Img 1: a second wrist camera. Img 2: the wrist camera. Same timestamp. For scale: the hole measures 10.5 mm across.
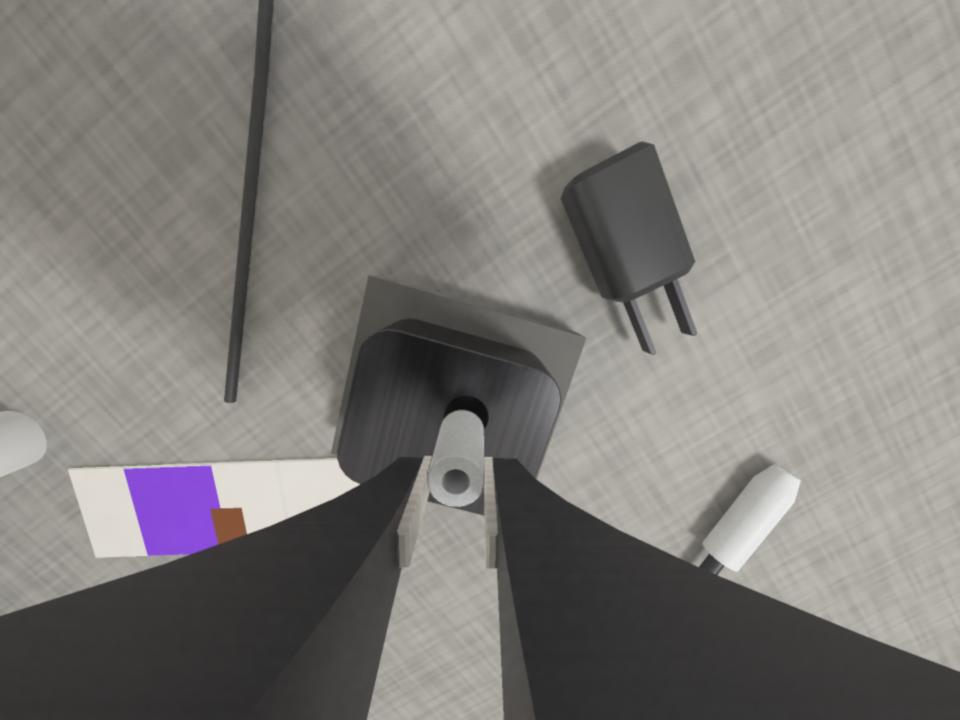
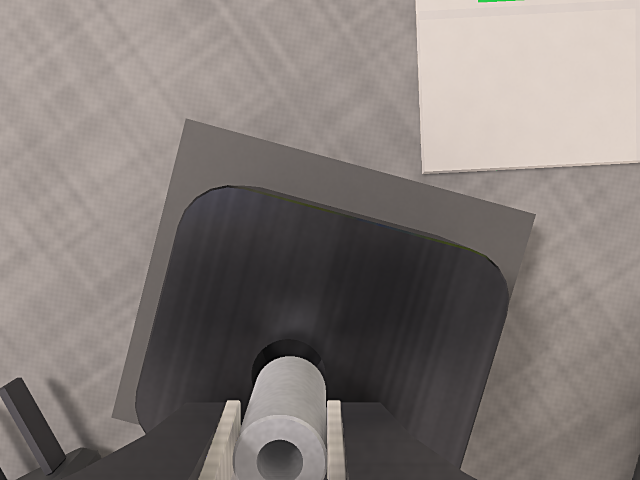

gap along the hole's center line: 7.2 mm
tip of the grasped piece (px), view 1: [462, 430]

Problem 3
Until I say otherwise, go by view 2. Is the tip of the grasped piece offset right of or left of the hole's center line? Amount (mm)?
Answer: 0.6 mm right

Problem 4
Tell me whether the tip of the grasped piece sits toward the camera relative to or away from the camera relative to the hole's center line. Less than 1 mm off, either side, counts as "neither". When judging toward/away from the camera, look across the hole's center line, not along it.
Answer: neither

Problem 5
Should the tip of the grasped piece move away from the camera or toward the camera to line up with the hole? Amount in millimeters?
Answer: 0.3 mm away
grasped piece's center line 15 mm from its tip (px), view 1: [457, 466]
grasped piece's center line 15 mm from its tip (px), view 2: [283, 440]
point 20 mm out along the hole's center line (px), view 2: [278, 433]
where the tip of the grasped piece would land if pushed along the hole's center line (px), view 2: [292, 373]
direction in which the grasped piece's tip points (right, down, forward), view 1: [0.00, -0.21, 0.98]
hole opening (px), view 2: [288, 375]
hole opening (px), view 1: [466, 417]
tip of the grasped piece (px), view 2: [290, 391]
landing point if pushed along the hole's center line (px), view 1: [463, 418]
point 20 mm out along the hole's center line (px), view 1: [461, 458]
